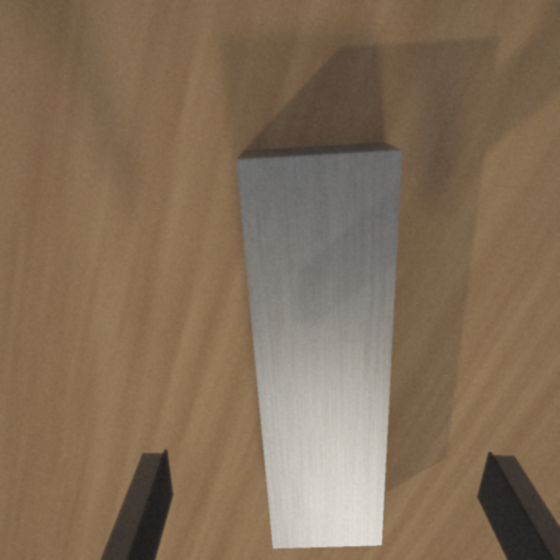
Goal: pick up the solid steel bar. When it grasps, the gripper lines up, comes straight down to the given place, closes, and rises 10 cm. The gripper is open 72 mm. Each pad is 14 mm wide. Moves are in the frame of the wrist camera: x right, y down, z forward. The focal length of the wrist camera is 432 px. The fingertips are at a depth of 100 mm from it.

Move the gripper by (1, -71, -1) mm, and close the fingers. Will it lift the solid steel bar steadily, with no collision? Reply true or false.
false

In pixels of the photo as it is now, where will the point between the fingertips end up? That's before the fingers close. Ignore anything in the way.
(331, 164)

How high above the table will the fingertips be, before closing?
14 mm
